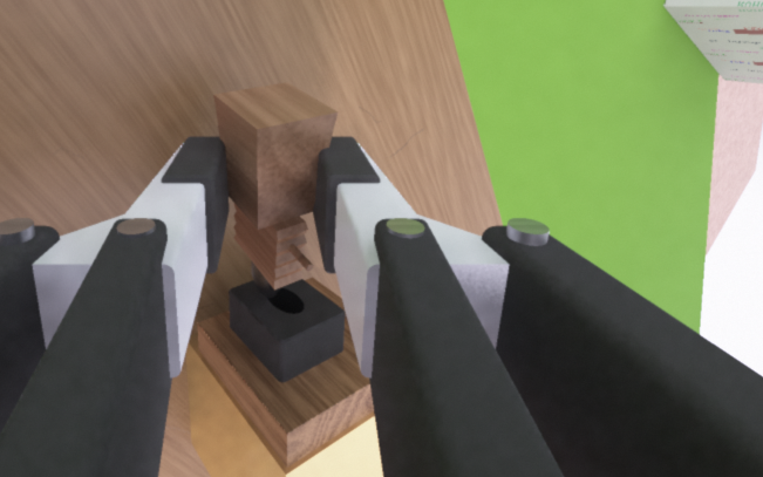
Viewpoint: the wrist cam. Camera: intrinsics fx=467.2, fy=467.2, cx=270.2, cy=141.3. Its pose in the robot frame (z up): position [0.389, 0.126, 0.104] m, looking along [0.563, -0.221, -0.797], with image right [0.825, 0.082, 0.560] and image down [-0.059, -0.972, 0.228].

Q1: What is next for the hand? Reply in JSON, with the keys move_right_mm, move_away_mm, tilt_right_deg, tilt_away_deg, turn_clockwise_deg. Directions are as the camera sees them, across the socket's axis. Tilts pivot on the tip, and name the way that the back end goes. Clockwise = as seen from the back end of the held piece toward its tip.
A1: {"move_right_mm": 4.8, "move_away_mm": -3.1, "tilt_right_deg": -3, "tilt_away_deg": 11, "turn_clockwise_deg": -3}

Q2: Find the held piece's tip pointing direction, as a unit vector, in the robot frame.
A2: [0.17, -0.97, -0.18]

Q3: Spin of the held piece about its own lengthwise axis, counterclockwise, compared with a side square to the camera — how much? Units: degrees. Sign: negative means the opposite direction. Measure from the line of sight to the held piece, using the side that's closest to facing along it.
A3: 31.8

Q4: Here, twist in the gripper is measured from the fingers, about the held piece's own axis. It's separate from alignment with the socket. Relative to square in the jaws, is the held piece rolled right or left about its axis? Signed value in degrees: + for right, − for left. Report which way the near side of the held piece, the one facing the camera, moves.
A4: 30.4

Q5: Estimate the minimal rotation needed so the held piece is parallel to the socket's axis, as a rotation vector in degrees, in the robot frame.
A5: [-10, -1, -4]

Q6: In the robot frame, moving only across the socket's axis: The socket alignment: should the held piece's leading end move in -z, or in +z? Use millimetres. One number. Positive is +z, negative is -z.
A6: 5.3

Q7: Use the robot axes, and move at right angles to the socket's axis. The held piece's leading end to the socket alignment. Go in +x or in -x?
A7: +x
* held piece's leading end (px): (265, 287)
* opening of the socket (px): (284, 299)
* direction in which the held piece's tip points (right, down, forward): [-0.04, 0.89, 0.45]
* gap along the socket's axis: 1.4 mm
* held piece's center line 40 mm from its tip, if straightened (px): (264, 132)
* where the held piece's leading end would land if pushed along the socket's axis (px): (265, 292)
